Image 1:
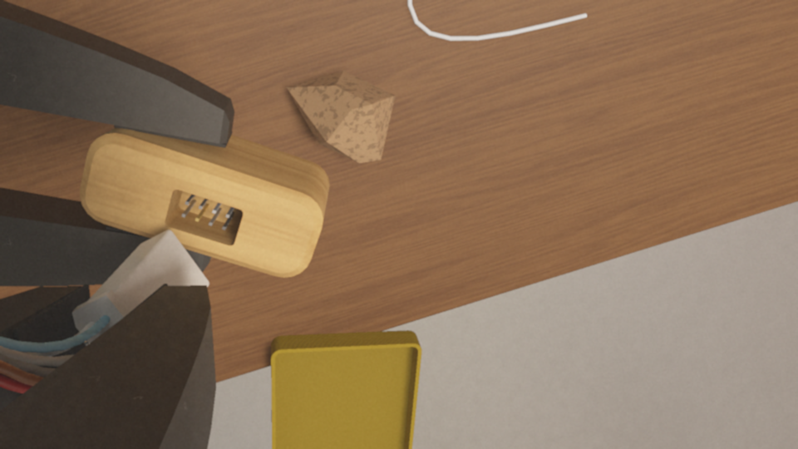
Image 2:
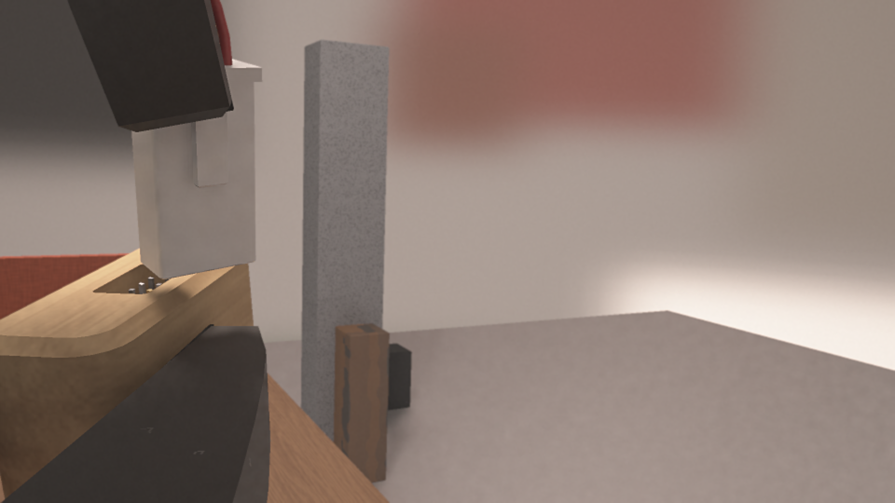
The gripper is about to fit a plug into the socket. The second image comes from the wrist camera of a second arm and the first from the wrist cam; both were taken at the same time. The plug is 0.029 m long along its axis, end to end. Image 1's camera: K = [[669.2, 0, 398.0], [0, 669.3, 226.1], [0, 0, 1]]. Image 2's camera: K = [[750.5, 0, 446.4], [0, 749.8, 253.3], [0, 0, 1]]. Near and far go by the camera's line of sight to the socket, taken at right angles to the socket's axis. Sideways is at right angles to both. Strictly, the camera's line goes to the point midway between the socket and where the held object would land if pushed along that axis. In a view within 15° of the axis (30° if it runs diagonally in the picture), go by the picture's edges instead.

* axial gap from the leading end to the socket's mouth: 3.7 mm
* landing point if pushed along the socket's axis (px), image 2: (201,285)
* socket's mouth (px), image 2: (144,277)
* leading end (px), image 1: (175,264)

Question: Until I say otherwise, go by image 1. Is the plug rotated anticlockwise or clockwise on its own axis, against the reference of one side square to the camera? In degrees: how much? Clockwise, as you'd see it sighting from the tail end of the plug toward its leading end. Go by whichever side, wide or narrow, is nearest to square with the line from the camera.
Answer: clockwise, 22°

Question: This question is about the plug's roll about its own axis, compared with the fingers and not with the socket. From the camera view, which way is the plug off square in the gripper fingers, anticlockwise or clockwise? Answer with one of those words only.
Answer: anticlockwise

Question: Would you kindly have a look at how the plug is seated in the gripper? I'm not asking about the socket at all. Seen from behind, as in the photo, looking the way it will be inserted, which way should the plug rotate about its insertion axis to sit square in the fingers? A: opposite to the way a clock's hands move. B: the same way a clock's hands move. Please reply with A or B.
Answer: B
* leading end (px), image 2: (199,262)

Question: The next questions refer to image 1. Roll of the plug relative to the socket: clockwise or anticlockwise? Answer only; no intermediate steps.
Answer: clockwise

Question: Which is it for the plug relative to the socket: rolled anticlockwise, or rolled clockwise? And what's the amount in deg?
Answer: clockwise, 42°

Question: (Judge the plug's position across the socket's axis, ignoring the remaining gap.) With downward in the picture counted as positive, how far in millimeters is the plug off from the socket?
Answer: +9.2 mm

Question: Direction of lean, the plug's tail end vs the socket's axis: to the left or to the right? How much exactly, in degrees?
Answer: left, 6°
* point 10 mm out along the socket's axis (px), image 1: (192,234)
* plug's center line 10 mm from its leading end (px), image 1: (157,287)
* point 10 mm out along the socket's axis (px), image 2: (136,216)
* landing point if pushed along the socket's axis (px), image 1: (179,257)
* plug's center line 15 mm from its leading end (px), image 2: (195,165)

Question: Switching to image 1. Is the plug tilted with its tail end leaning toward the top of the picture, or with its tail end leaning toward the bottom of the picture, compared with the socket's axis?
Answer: down
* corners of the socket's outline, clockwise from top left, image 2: (89,292), (142,263), (193,264), (146,294)
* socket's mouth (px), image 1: (204,218)
